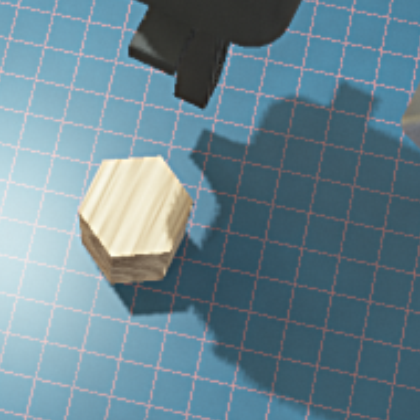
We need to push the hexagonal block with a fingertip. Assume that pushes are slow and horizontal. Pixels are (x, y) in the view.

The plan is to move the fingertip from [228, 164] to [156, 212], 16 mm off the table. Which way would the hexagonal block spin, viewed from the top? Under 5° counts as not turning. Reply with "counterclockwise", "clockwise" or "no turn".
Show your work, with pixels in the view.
In the view, it goes mostly left.
The center of mass is at [134, 223].
The push's line passes through the center of mass.
Pushing left, through the center of mass, slides it with almost no turn.
Answer: no turn
